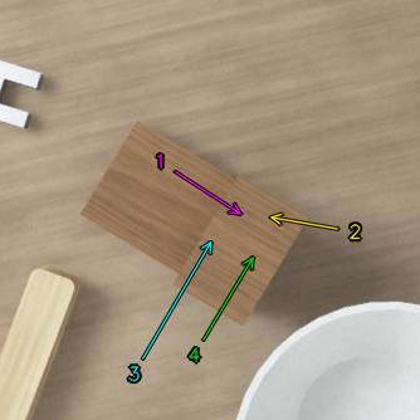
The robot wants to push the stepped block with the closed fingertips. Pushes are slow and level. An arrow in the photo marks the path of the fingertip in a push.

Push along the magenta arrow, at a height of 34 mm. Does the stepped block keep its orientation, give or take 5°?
No
